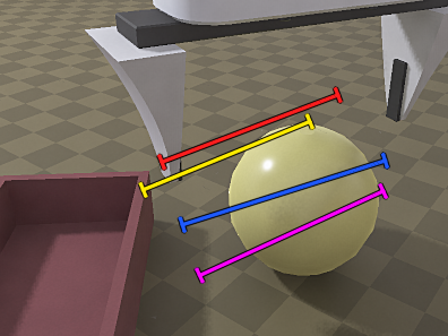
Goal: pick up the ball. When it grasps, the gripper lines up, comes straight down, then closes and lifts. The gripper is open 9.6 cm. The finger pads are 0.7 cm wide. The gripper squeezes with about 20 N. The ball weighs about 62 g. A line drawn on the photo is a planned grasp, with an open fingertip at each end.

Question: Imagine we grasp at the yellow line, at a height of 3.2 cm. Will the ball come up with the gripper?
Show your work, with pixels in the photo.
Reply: Open fingertips: (143, 189) and (309, 121)
Way in: clear.
Between the pads: nothing. They close 1.0 cm to the side of it.
Answer: No
